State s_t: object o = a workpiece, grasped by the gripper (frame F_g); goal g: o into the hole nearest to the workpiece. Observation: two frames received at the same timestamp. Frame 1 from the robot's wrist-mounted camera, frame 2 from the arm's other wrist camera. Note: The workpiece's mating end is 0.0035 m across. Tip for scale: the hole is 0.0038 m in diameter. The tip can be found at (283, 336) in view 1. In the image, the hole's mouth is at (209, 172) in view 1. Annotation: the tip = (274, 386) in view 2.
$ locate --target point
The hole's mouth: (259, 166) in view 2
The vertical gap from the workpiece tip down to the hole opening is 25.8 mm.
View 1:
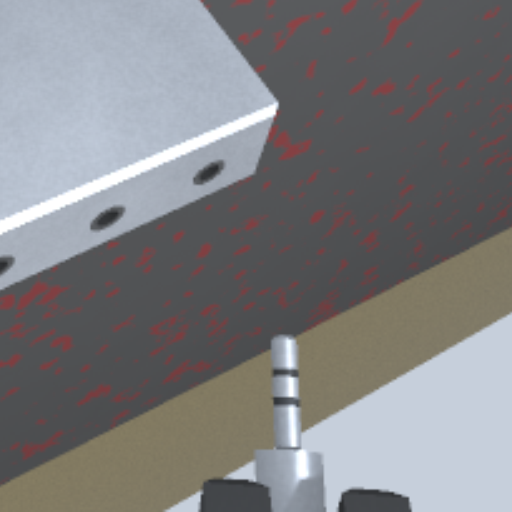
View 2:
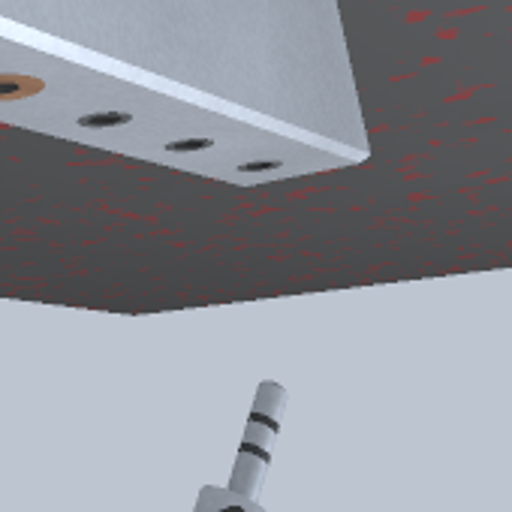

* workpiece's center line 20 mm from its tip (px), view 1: (290, 506)
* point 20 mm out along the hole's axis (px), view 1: (283, 284)
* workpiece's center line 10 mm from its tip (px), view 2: (249, 471)
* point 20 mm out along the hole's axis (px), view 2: (288, 332)
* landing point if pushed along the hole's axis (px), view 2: (237, 163)
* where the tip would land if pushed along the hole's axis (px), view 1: (187, 186)
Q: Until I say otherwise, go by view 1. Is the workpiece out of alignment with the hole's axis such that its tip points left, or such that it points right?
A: right
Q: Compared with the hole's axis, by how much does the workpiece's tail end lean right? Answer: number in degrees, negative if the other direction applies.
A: -33
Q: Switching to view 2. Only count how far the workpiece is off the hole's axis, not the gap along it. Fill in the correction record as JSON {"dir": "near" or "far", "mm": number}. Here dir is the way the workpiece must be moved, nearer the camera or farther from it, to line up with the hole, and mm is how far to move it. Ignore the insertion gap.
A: {"dir": "far", "mm": 3.0}
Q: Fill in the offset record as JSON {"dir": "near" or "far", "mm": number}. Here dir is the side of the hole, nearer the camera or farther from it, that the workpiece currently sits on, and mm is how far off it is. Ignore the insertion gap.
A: {"dir": "near", "mm": 3.0}
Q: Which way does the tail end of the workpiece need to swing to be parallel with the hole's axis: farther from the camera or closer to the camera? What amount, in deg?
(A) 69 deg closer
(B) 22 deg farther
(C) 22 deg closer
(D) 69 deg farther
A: B
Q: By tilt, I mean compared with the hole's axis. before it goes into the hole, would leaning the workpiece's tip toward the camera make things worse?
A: no
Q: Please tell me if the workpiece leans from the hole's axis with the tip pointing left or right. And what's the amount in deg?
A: right, 25 deg
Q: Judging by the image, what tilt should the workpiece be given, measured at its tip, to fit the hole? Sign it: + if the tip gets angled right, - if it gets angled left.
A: -25°
